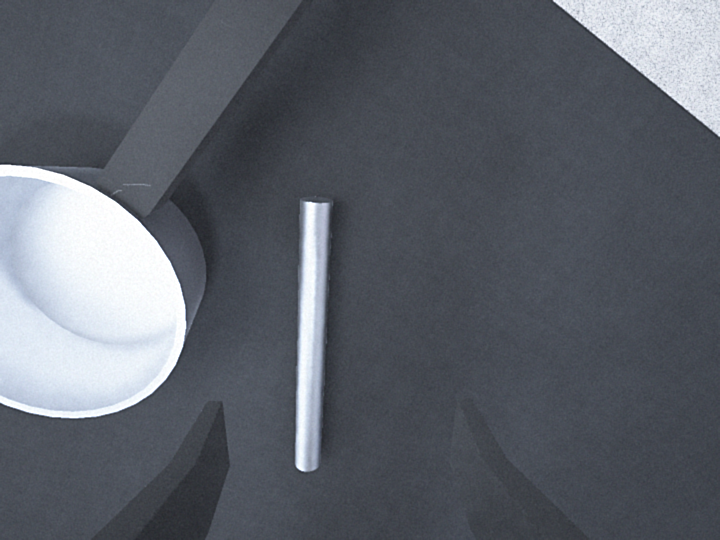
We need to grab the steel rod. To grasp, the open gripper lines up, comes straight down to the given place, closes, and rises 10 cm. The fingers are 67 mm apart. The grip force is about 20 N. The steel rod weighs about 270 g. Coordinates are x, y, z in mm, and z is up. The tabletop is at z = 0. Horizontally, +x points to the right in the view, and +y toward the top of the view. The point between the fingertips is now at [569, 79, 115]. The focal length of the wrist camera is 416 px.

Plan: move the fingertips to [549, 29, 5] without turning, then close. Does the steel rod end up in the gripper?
Yes
